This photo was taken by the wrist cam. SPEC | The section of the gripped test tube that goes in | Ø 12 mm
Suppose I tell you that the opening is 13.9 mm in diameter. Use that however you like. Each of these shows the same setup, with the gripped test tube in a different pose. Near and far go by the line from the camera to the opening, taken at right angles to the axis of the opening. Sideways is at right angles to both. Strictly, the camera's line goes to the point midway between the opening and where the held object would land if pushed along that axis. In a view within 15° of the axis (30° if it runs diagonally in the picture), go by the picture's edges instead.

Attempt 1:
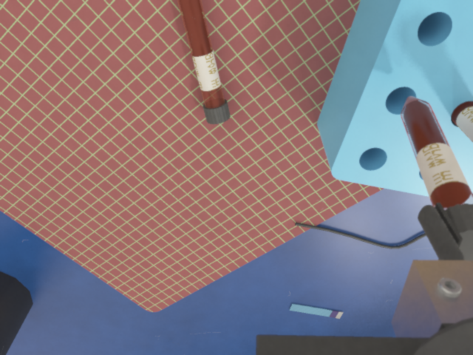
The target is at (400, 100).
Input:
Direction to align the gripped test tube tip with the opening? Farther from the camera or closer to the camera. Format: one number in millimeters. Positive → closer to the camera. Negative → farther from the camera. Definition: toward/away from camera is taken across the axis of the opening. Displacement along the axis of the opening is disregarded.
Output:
-4.2
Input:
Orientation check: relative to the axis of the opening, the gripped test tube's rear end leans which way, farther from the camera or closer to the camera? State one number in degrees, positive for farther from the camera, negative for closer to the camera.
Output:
2
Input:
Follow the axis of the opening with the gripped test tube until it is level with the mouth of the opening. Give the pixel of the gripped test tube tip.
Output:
(402, 89)
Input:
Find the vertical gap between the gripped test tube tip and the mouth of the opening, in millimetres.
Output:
10.5

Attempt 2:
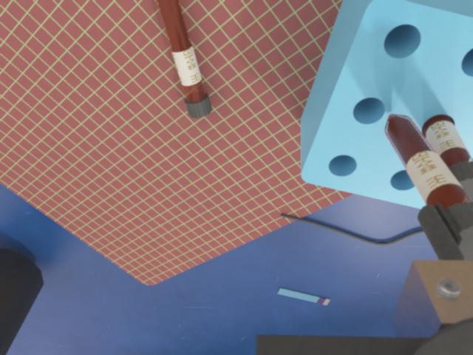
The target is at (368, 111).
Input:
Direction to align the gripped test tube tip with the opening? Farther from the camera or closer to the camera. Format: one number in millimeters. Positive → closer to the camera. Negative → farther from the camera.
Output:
5.0
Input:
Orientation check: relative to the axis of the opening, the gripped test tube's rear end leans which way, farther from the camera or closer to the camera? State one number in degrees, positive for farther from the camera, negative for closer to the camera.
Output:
-2
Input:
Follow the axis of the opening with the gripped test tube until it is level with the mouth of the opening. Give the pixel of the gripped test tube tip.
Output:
(390, 114)
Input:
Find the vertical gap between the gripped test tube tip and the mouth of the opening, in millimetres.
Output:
2.3

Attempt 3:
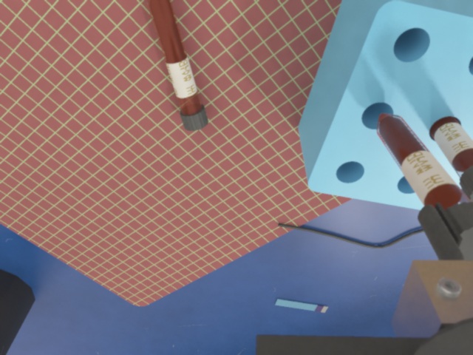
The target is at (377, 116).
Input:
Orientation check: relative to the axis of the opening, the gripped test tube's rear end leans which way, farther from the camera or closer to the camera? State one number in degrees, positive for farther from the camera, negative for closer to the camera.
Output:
-1
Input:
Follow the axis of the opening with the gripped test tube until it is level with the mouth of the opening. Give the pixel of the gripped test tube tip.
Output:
(382, 116)
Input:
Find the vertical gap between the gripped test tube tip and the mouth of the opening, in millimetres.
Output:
0.3

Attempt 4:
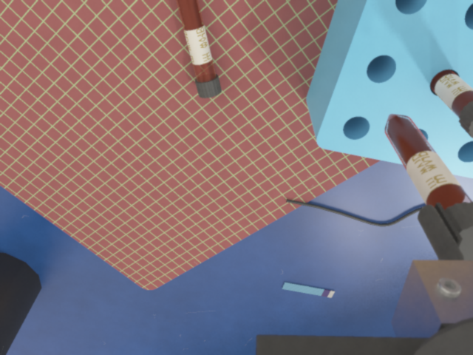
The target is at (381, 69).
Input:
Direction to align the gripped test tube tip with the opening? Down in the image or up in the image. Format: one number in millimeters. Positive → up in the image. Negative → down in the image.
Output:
12.4
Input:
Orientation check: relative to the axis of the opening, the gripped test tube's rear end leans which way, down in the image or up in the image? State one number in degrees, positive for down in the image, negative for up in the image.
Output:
0
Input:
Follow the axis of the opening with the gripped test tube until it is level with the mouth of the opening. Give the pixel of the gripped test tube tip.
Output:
(376, 93)
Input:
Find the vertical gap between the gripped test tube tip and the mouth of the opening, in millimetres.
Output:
25.9

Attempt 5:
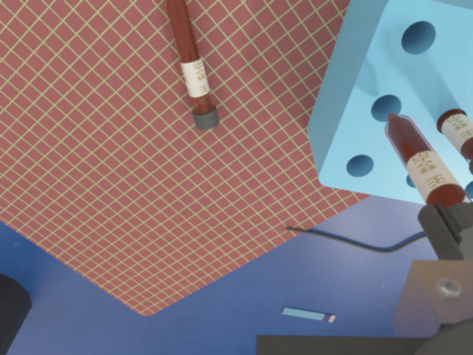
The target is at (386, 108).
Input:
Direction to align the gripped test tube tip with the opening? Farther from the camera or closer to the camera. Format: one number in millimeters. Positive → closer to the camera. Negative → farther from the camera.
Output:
0.0
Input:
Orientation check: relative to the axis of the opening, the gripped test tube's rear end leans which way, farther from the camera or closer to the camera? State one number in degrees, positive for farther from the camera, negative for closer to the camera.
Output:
0
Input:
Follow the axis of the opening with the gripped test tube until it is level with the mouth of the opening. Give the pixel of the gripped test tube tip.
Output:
(386, 108)
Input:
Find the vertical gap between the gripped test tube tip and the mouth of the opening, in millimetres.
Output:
8.3

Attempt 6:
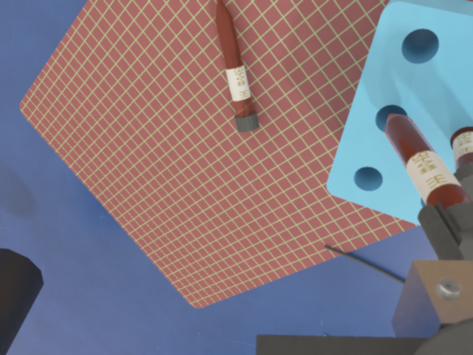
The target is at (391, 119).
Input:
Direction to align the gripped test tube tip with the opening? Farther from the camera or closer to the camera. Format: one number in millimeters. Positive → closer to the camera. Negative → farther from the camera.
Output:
-1.7
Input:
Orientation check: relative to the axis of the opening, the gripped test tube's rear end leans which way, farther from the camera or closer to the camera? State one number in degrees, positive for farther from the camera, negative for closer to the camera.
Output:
4
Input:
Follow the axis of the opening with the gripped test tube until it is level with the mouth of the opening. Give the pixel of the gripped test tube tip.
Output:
(391, 116)
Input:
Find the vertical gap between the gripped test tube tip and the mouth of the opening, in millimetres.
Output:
0.7

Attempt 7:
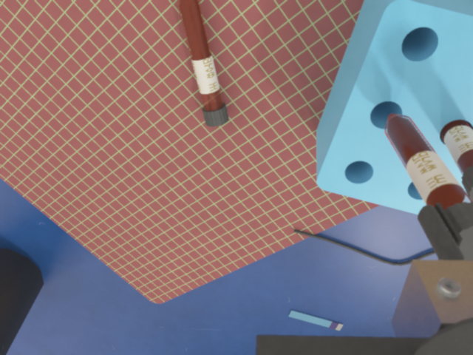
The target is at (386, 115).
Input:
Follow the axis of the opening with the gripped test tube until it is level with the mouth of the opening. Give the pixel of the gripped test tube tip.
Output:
(390, 113)
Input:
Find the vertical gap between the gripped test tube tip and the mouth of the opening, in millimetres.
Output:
2.7

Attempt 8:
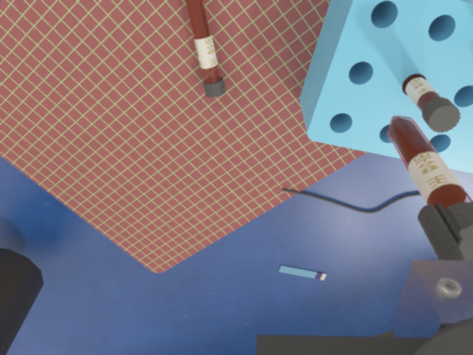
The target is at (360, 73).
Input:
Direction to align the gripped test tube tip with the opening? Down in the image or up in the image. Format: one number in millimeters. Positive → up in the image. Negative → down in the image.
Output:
-1.4
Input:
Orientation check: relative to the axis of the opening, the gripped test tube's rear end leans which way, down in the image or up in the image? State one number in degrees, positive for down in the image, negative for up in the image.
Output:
0
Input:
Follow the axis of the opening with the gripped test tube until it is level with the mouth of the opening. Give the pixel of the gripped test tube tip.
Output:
(363, 71)
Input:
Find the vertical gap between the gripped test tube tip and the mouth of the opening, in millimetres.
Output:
60.9
